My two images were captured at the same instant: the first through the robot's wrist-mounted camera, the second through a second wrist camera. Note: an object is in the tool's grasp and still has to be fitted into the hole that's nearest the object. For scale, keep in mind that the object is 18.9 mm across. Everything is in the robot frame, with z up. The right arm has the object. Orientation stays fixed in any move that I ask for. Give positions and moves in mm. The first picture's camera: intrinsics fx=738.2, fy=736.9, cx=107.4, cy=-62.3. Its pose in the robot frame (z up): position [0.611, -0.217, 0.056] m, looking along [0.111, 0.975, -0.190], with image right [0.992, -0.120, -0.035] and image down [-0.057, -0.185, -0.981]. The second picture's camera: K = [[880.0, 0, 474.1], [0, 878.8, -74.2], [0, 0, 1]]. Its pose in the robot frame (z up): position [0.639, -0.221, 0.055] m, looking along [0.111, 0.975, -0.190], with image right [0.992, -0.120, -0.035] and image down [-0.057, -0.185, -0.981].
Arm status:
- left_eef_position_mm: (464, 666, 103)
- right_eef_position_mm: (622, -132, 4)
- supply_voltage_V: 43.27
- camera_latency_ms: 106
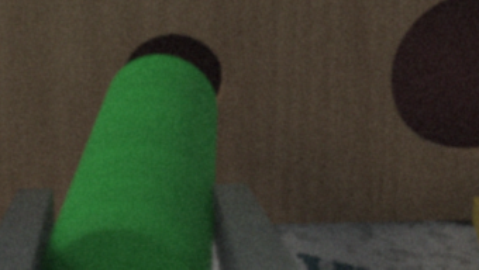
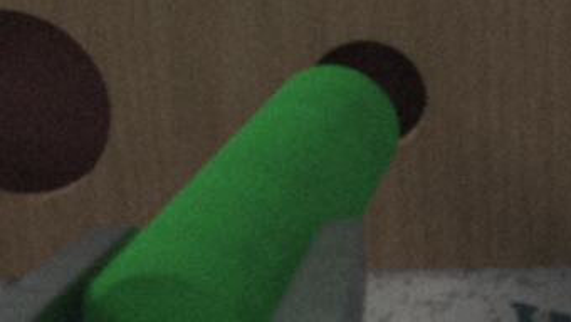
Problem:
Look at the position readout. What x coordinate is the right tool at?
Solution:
622
